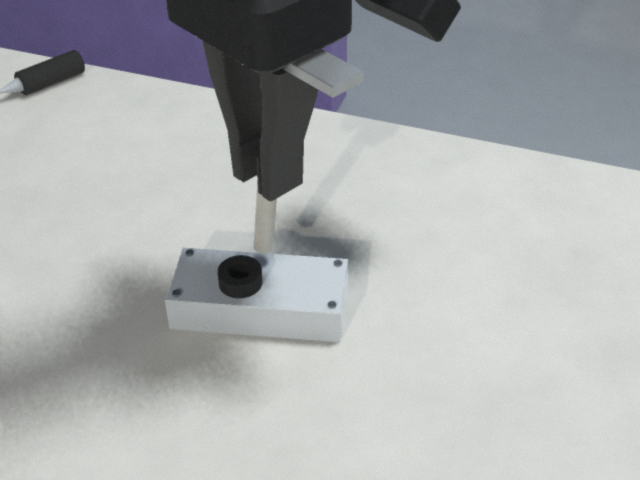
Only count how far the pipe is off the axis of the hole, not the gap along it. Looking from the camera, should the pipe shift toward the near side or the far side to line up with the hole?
Near side
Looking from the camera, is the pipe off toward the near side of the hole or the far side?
Far side
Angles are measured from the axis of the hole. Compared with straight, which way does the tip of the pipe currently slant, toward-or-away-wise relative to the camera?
Away from the camera
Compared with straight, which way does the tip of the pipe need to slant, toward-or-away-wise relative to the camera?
Toward the camera
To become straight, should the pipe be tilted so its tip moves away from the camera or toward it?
It should be tilted so its tip moves toward the camera.
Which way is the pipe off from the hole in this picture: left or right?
right
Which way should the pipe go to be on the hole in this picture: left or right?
left
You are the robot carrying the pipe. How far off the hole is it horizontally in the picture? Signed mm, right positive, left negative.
+14.5 mm
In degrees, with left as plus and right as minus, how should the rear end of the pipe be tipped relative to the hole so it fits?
+5°
